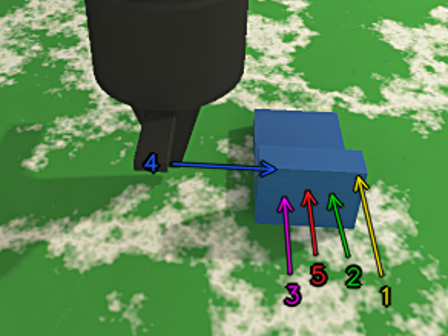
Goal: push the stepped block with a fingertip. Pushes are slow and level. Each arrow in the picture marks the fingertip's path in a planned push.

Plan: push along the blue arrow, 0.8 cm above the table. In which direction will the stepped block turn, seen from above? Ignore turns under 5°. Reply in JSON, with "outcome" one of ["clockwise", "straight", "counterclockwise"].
{"outcome": "straight"}

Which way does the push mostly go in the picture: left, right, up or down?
right

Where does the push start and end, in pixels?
From (172, 163) to (274, 169)
